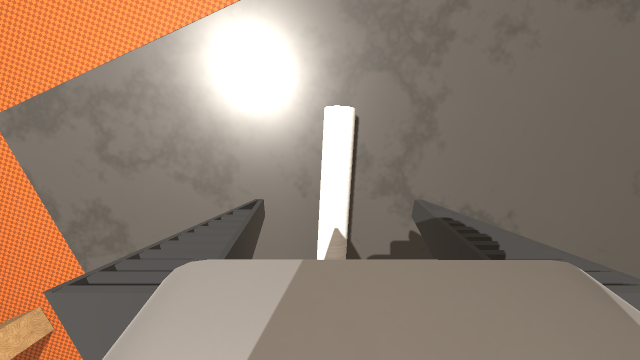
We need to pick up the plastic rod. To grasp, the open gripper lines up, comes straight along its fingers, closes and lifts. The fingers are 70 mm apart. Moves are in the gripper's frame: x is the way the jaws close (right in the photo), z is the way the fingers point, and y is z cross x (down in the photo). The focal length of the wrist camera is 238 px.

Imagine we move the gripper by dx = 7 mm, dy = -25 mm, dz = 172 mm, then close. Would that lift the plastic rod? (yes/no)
yes

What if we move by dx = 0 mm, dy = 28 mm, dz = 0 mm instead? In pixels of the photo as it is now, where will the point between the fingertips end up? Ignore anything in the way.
(336, 255)

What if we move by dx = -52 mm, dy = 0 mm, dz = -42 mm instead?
(178, 275)
